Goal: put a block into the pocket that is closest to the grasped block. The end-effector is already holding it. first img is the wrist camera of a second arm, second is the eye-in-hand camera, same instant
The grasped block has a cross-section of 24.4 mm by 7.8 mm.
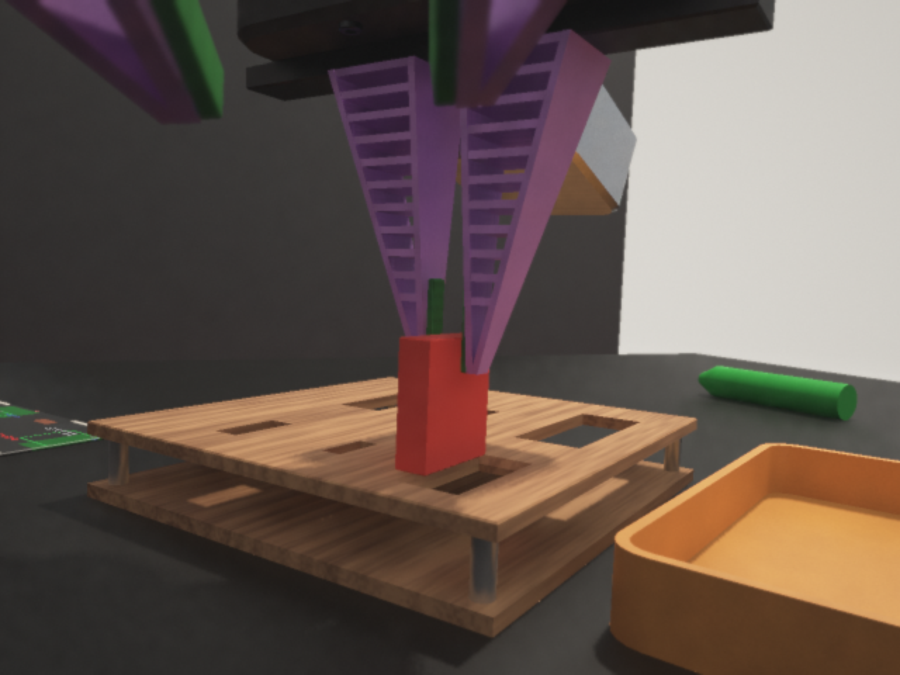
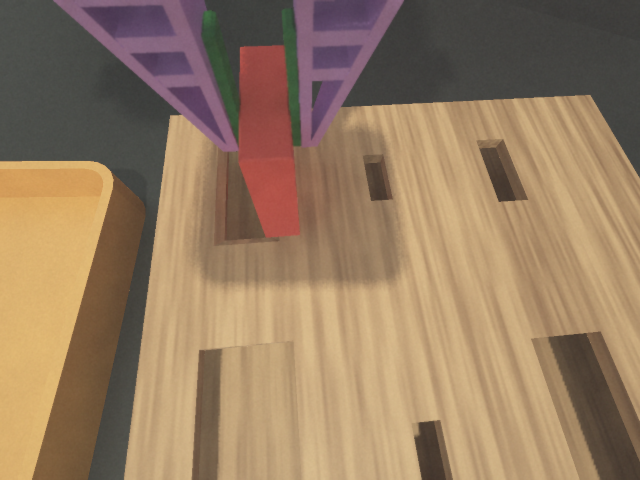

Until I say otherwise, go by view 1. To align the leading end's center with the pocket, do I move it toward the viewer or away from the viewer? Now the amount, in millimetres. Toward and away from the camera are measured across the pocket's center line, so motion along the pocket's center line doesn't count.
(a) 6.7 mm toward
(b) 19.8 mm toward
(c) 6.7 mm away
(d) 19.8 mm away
a

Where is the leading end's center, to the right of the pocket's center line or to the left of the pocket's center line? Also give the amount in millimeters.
left, 5.7 mm

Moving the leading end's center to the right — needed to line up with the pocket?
yes
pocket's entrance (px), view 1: (468, 471)
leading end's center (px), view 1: (442, 462)
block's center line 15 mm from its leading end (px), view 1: (445, 395)
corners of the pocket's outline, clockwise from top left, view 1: (408, 480), (479, 455), (521, 464), (454, 491)
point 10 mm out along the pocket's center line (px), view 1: (470, 425)
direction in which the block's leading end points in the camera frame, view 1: [-0.04, 1.00, 0.08]
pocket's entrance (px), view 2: (246, 185)
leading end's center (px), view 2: (280, 191)
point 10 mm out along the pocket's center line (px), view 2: (237, 159)
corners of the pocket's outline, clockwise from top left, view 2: (225, 142), (267, 139), (270, 234), (222, 237)
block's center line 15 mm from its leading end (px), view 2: (273, 151)
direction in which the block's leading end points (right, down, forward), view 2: [-0.03, 0.38, 0.92]
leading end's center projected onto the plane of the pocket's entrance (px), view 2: (280, 191)
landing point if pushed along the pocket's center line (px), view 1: (442, 462)

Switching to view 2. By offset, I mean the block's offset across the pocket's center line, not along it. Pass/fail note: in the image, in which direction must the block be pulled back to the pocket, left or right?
Left
